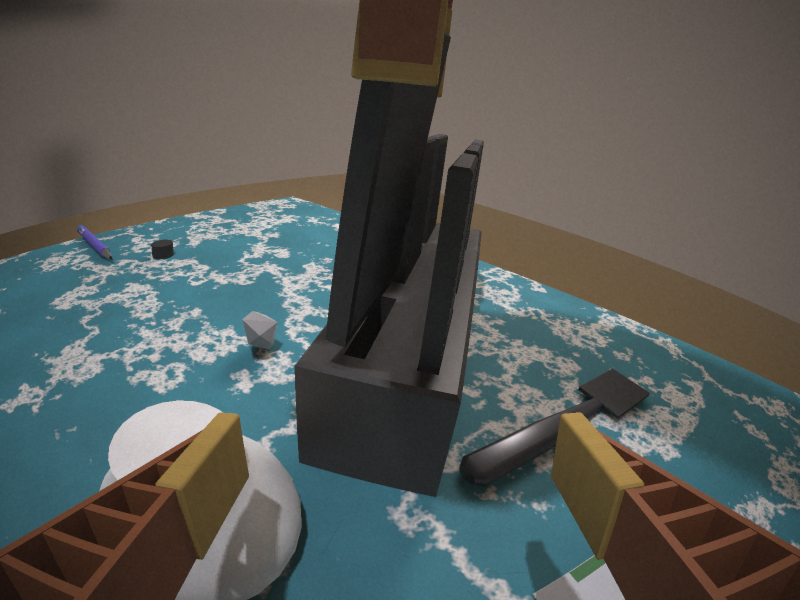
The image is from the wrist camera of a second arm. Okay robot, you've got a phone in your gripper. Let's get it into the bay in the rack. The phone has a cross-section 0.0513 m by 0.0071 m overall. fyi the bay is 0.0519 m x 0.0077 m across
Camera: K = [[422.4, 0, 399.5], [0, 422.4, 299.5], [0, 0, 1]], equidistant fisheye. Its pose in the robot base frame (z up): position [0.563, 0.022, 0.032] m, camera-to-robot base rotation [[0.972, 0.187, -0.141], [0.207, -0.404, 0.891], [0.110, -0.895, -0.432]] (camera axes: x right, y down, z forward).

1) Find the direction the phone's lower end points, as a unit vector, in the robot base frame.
[-0.11, 0.14, -0.98]
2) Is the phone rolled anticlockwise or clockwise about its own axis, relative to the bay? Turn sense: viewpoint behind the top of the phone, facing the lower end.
clockwise
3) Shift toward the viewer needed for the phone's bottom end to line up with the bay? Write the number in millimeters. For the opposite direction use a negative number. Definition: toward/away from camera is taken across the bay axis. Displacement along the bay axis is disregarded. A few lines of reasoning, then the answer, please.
Lower end at (364, 306), bay at (373, 323)
Gap along the axis ≈ 11.3 mm
Pushed straight in, it lands at (362, 332)
Its miss has a component of 9.9 px toward the viewer
Scale that way ≈ 1.27 px/mm
Offset = 9.9 / 1.27 = 7.8 mm
=> -7.8
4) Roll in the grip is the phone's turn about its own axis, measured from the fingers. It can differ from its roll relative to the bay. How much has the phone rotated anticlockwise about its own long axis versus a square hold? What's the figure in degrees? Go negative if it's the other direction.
-11
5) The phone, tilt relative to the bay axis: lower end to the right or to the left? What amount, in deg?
left, 5°
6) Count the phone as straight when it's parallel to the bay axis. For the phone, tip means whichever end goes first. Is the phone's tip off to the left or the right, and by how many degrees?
The left, 5°
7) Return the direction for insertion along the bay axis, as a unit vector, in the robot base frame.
[0.00, 0.00, -1.00]
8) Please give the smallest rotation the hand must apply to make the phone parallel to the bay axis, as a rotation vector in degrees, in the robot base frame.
[-8, -7, 0]
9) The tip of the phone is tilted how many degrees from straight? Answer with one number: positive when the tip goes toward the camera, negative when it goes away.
-9°
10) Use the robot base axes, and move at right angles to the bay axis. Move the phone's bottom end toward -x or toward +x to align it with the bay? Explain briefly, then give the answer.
Move to the right ≈ 3.9 mm, along [0.97, 0.23, 0.00]
Move away from the viewer ≈ 7.8 mm, along [-0.23, 0.97, 0.00]
x: 3.9 × 0.97 + 7.8 × -0.23 = 2.0 mm
=> +x
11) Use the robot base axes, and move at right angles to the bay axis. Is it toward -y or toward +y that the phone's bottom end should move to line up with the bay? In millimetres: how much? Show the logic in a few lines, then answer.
Move to the right ≈ 3.9 mm, along [0.97, 0.23, 0.00]
Move away from the viewer ≈ 7.8 mm, along [-0.23, 0.97, 0.00]
y: 3.9 × 0.23 + 7.8 × 0.97 = 8.5 mm
=> +y, 8.5 mm
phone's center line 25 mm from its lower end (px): (375, 247)
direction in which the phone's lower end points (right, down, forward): [-0.19, 0.80, 0.57]
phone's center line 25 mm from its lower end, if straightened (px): (370, 242)
